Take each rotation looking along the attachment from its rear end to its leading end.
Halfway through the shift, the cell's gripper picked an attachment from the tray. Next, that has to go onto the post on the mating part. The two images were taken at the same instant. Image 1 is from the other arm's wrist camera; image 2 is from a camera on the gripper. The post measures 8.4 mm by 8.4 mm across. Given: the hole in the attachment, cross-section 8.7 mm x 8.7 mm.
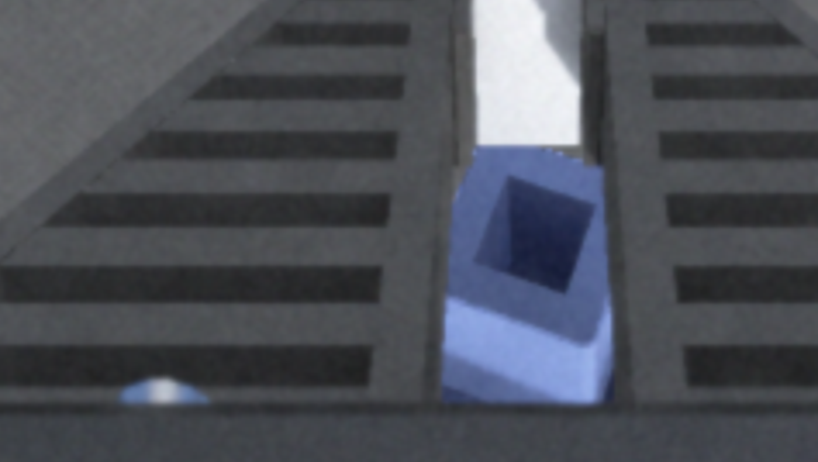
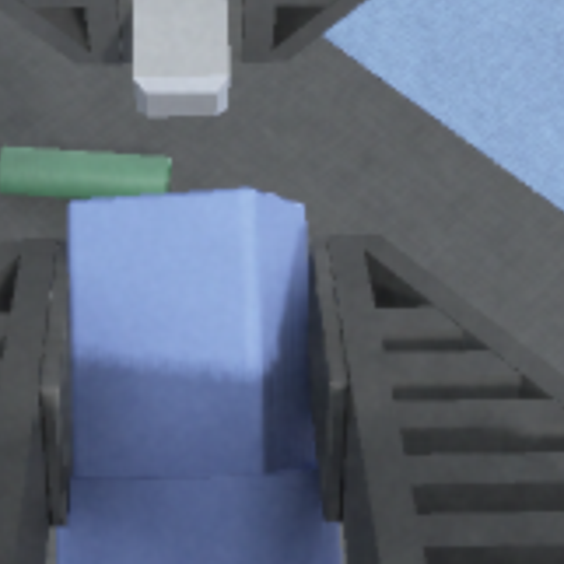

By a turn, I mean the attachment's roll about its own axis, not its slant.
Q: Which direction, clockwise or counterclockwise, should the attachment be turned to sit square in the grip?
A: Clockwise
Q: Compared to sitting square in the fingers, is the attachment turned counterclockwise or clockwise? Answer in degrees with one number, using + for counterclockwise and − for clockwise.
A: 20
